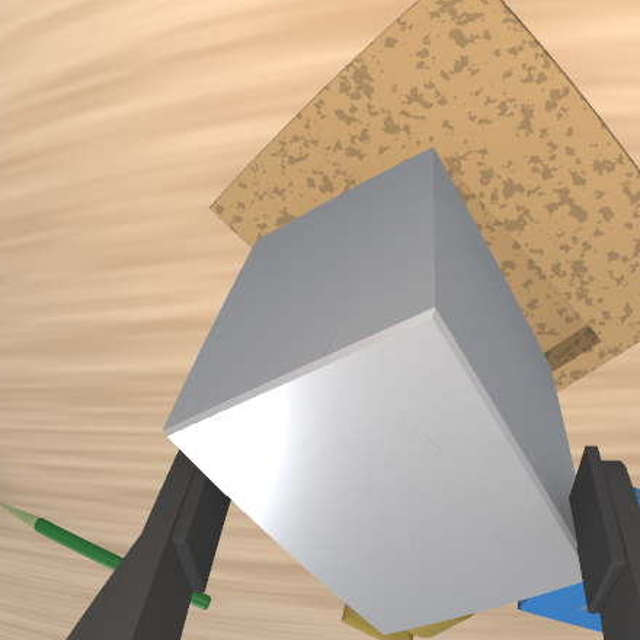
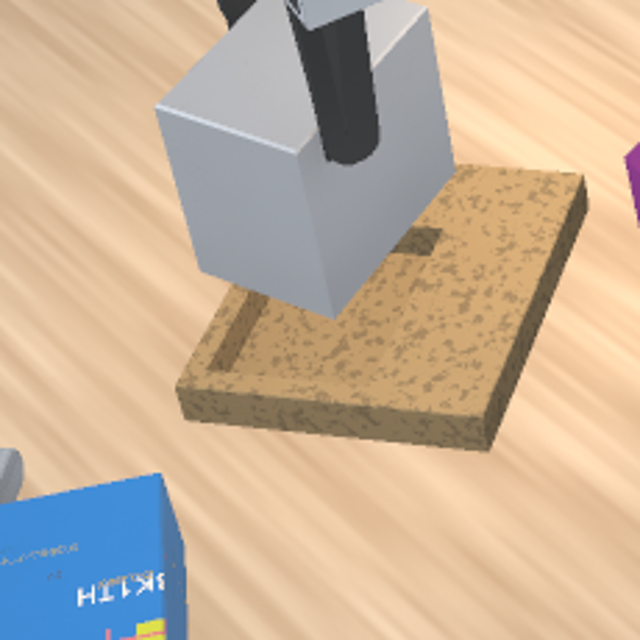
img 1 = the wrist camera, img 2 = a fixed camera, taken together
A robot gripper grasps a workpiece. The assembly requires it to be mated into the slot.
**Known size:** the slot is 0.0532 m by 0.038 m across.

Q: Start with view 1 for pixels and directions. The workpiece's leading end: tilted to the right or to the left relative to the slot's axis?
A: left

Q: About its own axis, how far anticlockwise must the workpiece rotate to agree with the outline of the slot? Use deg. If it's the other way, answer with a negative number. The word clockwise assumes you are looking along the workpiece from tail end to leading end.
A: 14

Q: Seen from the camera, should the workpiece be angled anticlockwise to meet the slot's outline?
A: Yes

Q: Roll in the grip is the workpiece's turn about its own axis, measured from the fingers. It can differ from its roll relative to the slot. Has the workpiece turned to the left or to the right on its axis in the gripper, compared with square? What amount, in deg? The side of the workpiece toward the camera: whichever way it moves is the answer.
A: left, 31°

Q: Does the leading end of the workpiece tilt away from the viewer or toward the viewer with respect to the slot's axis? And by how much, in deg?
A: toward, 1°

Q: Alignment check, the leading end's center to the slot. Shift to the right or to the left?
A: right

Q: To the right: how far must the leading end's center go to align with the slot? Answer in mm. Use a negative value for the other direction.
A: 9

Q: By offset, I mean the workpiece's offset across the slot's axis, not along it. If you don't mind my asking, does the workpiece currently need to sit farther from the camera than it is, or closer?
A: farther

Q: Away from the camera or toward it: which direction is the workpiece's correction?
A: Away from the camera.
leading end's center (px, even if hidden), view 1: (412, 304)
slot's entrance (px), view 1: (456, 305)
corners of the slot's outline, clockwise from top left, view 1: (305, 270), (439, 155), (601, 341), (468, 423)
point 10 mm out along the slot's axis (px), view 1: (453, 331)
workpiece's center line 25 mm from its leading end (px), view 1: (407, 390)
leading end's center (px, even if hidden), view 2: (330, 222)
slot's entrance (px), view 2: (328, 297)
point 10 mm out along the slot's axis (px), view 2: (320, 264)
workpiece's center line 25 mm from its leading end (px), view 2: (313, 142)
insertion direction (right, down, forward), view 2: [0.07, 0.78, 0.62]
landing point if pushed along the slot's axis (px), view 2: (341, 266)
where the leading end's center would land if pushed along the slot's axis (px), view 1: (419, 272)
